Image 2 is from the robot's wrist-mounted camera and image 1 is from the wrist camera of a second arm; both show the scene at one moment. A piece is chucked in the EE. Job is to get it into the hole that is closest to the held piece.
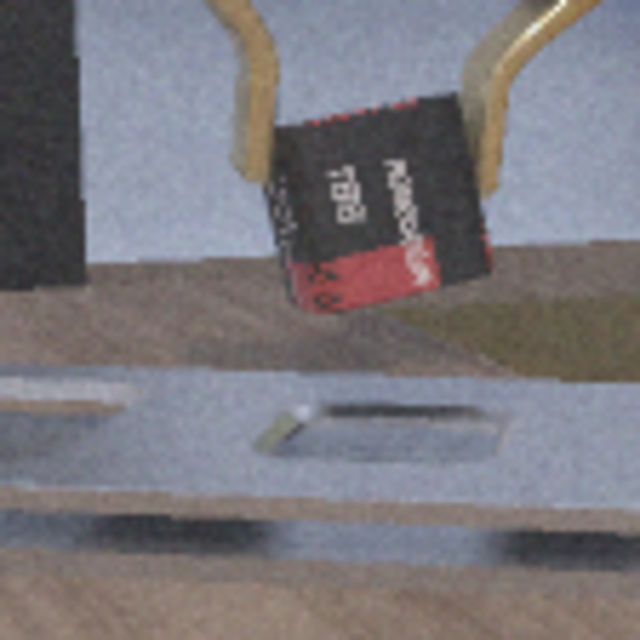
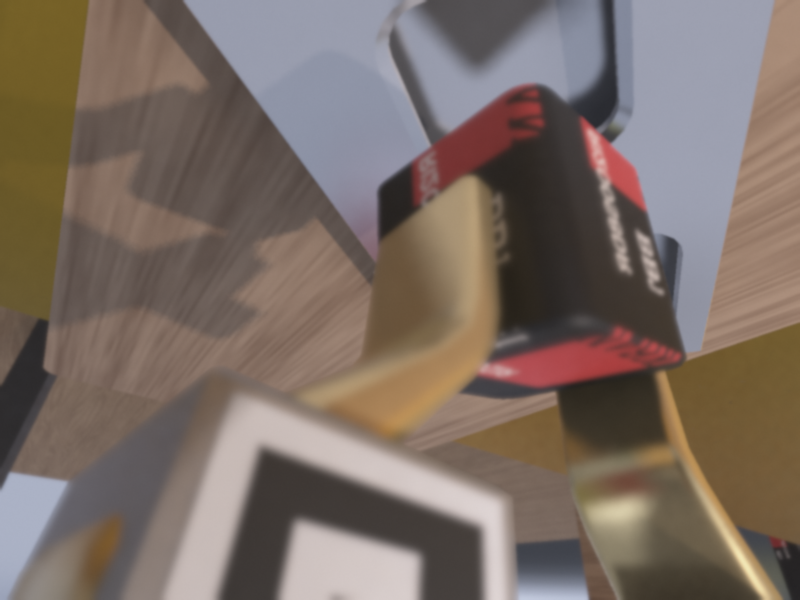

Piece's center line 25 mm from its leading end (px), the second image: x=525, y=343
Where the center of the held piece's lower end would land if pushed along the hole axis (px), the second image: x=494, y=93
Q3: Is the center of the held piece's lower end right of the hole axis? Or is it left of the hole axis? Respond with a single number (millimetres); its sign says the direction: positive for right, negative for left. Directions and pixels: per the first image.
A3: +0.4
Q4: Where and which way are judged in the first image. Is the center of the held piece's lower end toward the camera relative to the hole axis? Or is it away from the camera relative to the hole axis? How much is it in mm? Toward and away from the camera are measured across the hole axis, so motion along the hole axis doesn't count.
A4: Away, 2.6 mm
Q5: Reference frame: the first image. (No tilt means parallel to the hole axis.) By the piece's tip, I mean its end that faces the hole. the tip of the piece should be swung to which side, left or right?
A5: left
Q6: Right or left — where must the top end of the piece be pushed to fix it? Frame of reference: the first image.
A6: It must be pushed to the right.
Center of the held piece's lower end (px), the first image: x=390, y=290
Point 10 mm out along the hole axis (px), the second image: x=513, y=123
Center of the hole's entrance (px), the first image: x=389, y=431
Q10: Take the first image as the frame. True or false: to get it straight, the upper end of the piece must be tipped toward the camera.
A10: True
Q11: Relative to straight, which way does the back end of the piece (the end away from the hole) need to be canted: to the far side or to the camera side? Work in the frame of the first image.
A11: Camera side
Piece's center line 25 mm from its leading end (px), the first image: x=356, y=136
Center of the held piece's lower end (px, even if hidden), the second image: x=503, y=182
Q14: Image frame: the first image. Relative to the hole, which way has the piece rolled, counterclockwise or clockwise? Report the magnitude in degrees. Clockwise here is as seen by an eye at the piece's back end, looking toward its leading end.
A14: Counterclockwise, 25 deg
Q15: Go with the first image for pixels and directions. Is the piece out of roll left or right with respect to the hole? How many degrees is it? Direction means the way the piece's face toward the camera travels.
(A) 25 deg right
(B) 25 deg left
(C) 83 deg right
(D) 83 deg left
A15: A
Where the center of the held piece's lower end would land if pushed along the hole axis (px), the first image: x=391, y=427
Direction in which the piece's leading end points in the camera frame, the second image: [-0.03, -0.93, 0.38]
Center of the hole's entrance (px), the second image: x=508, y=88
